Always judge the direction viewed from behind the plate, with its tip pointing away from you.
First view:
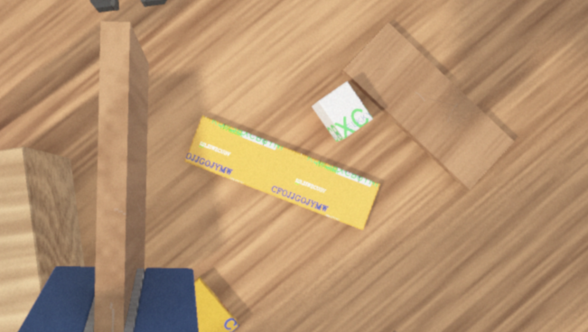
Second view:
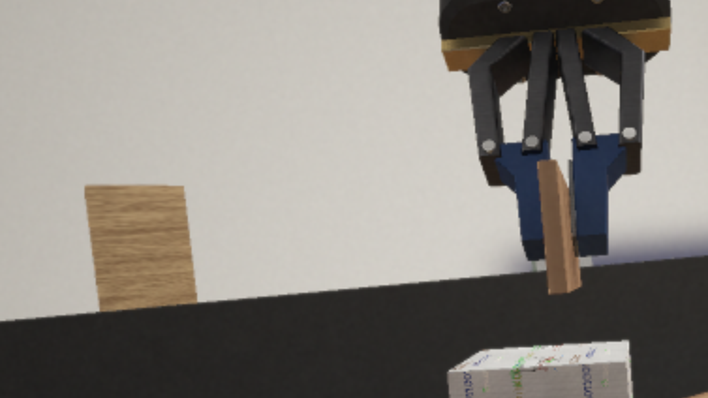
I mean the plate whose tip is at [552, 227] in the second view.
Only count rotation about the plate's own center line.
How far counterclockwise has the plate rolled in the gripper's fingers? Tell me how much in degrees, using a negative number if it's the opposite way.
-0.6

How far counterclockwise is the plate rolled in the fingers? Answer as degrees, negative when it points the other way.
-0.6

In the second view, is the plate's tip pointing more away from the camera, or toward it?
toward
